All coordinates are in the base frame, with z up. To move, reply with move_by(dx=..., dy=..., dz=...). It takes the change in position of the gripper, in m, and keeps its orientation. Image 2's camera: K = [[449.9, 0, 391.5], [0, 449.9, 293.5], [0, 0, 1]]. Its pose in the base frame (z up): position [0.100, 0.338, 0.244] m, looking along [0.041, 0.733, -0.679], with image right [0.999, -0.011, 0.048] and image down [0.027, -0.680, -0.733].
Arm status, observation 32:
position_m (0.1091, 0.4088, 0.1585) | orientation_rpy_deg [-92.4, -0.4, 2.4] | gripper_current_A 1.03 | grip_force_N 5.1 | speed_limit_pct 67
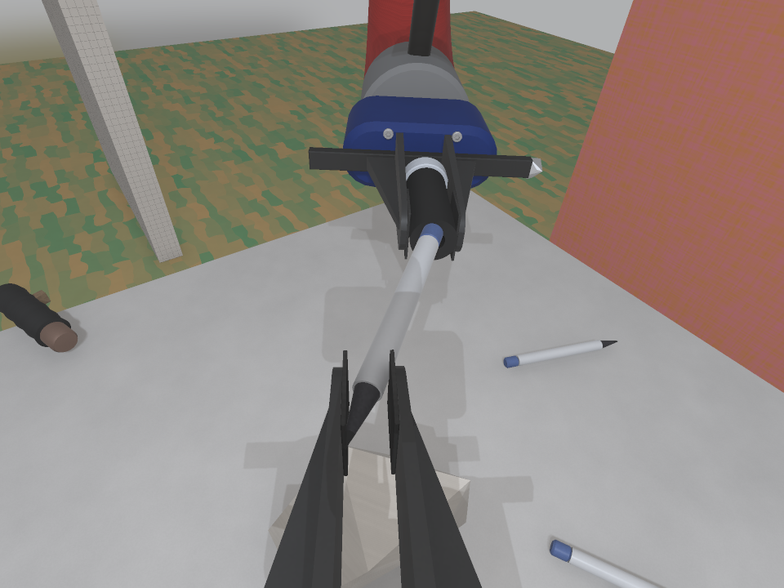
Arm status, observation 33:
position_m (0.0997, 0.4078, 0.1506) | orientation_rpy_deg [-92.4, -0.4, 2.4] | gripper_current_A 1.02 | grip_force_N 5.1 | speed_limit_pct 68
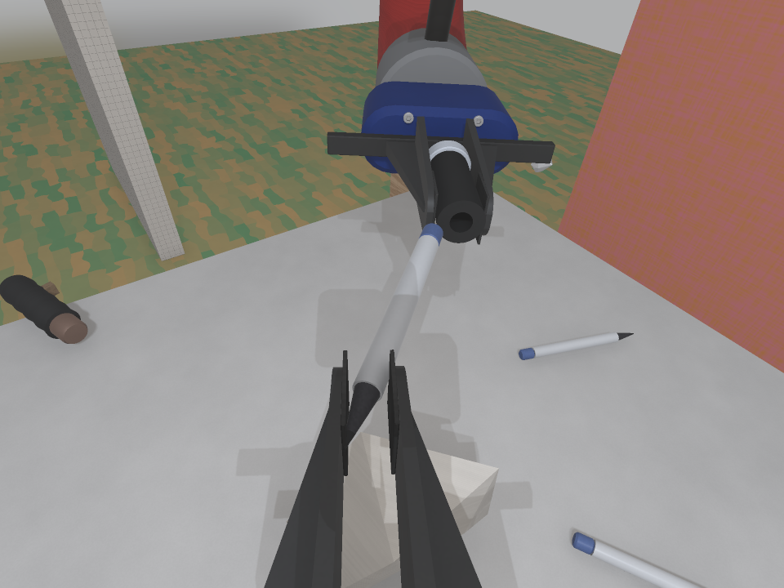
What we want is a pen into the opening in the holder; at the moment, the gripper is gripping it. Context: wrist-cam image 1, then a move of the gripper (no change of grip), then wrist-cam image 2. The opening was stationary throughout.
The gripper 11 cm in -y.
move_by(dx=0.0000, dy=-0.1100, dz=0.0000)
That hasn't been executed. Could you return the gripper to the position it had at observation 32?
move_by(dx=0.0094, dy=0.0010, dz=0.0079)
